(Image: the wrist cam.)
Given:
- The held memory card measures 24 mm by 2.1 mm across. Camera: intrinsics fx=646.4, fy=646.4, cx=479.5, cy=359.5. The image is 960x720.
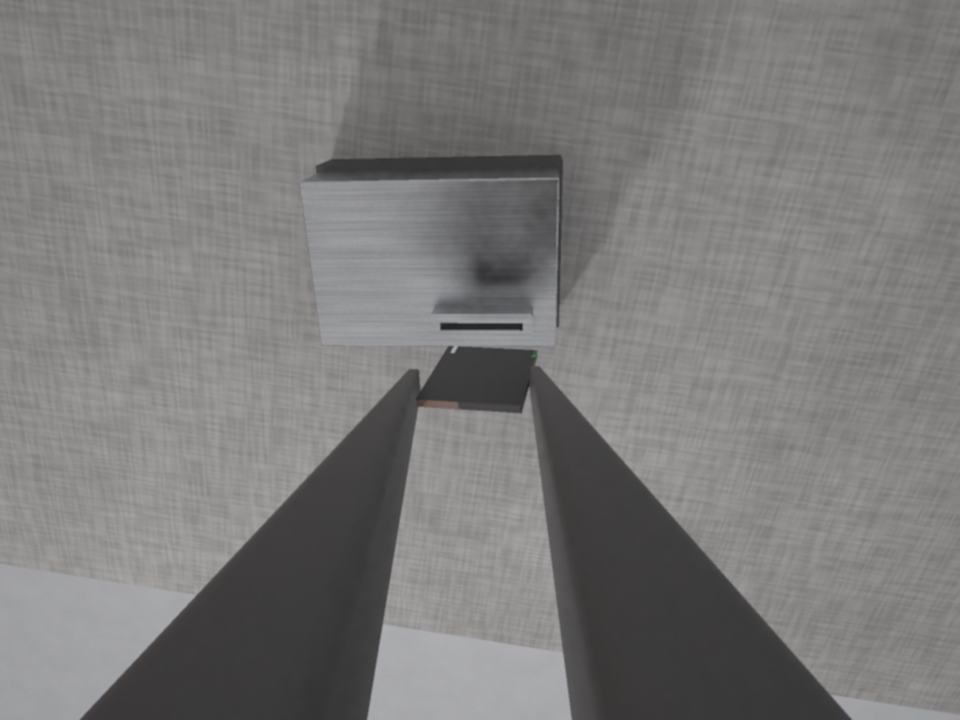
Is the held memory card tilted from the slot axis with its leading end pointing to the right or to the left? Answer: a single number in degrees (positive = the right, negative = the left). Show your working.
Leading end at (492, 351)
30 mm back along its center line: (469, 402)
If it were straight, that would be at (484, 403)
The difference has a component of 14.6 px to the left
At about 4.46 px/mm, that's 14.6 / 4.46 = 3.3 mm
Its tail end leans asin(3.3 / 30) = 6° that way, so its leading end points to the right
Final answer: 6
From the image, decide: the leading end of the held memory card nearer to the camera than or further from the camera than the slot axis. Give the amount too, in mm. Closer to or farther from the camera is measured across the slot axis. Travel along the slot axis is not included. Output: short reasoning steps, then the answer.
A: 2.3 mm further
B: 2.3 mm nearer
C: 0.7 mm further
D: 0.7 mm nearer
Leading end at (492, 351), slot at (481, 326)
Gap along the axis ≈ 17.8 mm
Pushed straight in, it lands at (496, 327)
Its miss has a component of 2.4 px nearer to the camera
Scale that way ≈ 3.2 px/mm
Offset = 2.4 / 3.2 = 0.7 mm
Final answer: D
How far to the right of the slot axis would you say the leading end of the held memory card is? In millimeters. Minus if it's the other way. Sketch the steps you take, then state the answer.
Leading end at (492, 351), slot at (481, 326)
Gap along the axis ≈ 17.8 mm
Pushed straight in, it lands at (496, 327)
Its miss has a component of 14.9 px to the right
Scale that way ≈ 3.43 px/mm
Offset = 14.9 / 3.43 = 4.3 mm
Final answer: 4.3
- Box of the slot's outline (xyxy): [439, 322, 523, 330]
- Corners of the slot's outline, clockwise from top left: (439, 322), (523, 322), (523, 330), (440, 330)
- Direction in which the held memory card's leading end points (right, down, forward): [0.19, -0.40, 0.90]
